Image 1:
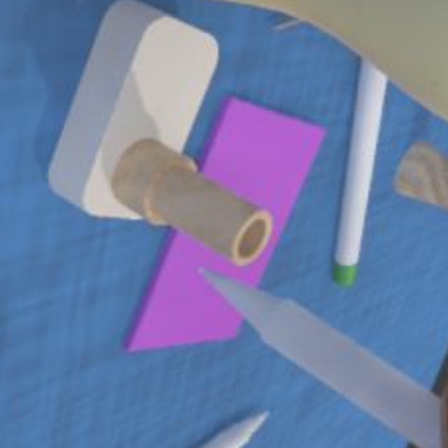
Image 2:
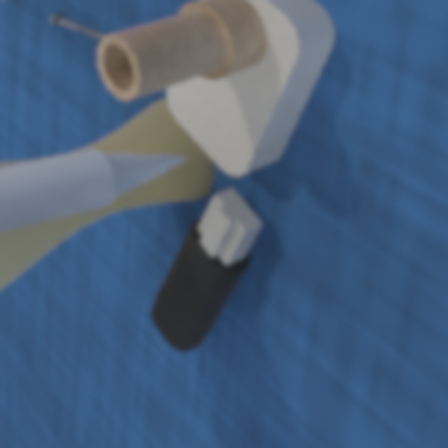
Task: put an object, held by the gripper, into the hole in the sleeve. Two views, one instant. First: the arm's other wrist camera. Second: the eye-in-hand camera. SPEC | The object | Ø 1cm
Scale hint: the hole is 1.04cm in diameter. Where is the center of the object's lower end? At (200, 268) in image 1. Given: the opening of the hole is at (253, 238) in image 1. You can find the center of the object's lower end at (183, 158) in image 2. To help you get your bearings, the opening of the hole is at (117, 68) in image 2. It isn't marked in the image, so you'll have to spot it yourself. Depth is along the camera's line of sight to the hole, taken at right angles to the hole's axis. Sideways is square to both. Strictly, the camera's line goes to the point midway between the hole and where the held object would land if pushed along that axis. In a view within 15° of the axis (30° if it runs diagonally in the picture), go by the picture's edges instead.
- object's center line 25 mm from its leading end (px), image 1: (296, 333)
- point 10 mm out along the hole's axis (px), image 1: (286, 257)
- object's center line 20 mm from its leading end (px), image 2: (98, 177)
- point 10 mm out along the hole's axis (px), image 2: (81, 79)
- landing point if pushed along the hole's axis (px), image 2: (209, 148)
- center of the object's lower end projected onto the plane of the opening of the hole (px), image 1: (175, 253)

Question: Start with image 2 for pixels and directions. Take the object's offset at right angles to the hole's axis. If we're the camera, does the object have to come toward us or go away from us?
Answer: away from us

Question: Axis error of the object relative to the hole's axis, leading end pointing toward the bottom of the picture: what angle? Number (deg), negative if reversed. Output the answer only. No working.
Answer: 7

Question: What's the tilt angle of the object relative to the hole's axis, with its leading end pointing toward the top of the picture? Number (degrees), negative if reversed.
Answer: -7

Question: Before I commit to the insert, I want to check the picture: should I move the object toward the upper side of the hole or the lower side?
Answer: Move it toward the upper side in the picture.

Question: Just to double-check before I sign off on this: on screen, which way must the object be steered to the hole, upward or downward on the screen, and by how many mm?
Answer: Upward, 21.1 mm

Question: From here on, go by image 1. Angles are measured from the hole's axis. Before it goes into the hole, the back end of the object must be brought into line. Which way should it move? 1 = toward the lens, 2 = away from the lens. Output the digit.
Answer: 1

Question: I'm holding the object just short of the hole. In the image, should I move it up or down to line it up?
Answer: up

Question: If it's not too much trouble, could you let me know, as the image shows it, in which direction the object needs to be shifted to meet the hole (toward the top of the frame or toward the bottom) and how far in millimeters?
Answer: Toward the top of the frame, 11.8 mm
